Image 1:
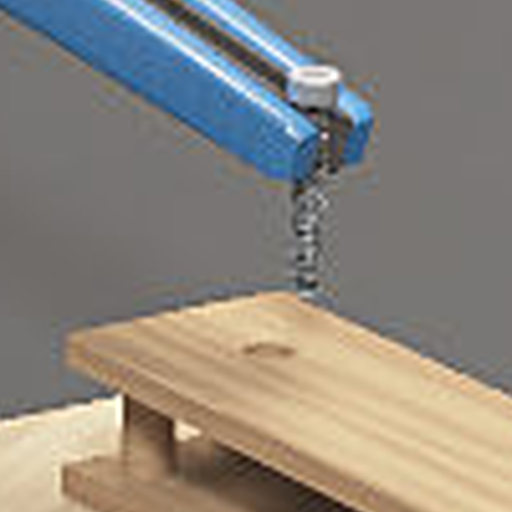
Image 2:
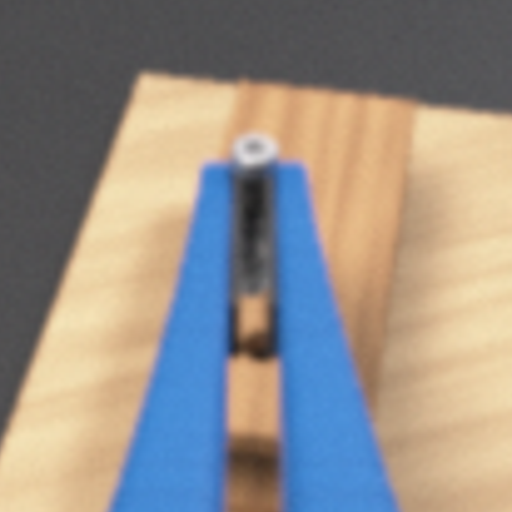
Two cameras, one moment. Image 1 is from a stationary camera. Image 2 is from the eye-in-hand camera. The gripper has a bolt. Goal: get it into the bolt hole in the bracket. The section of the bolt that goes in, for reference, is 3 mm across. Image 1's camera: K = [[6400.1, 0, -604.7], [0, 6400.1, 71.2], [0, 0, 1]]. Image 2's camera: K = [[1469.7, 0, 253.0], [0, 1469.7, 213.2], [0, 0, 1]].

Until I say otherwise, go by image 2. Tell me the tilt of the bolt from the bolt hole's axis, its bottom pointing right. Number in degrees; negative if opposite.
0
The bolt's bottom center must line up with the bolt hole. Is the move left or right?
Right
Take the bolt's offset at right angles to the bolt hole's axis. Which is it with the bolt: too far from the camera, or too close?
Too far from the camera, 2.8 mm.
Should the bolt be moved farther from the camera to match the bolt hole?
No
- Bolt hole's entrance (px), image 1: (269, 348)
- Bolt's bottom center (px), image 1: (303, 290)
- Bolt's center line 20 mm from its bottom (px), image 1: (313, 75)
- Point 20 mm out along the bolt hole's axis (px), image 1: (277, 134)
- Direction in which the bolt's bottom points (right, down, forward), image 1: [0.00, 0.95, 0.31]
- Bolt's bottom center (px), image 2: (251, 289)
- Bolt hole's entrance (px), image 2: (261, 345)
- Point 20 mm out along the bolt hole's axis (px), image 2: (264, 213)
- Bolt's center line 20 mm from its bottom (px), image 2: (254, 149)
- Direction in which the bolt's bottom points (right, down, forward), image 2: [-0.02, 0.74, 0.67]
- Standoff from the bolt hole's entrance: 6.0 mm
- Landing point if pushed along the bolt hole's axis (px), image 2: (251, 326)
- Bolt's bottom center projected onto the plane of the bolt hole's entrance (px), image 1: (301, 353)
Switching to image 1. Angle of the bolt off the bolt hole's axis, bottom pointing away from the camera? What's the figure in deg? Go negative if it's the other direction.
1
